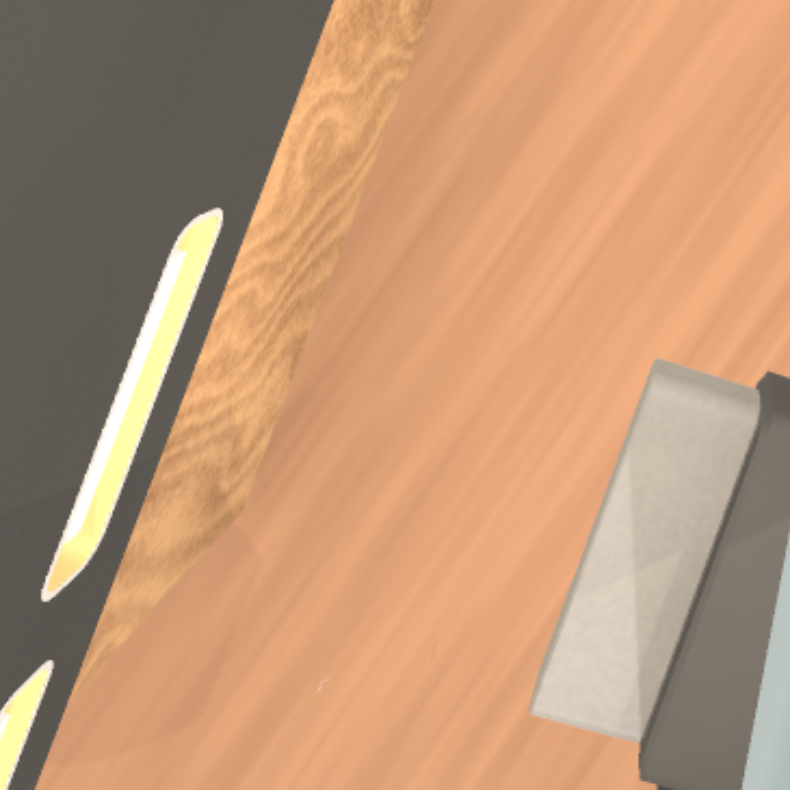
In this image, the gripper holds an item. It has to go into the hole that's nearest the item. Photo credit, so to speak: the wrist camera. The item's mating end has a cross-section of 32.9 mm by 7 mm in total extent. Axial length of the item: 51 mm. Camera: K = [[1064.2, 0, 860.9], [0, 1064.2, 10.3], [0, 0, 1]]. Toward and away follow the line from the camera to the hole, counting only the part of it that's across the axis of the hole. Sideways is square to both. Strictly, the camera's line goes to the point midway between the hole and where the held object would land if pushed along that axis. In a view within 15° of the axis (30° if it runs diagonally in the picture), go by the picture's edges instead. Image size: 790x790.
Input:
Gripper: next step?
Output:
It's lined up and straight, so push it straight in.
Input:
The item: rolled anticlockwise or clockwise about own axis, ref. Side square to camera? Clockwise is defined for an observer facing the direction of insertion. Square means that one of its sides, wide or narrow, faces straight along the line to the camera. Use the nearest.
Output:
Anticlockwise
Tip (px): (593, 530)
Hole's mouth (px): (136, 398)
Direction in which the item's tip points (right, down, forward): [-0.93, -0.35, -0.13]
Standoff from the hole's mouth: 42.1 mm
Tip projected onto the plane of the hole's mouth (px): (135, 398)
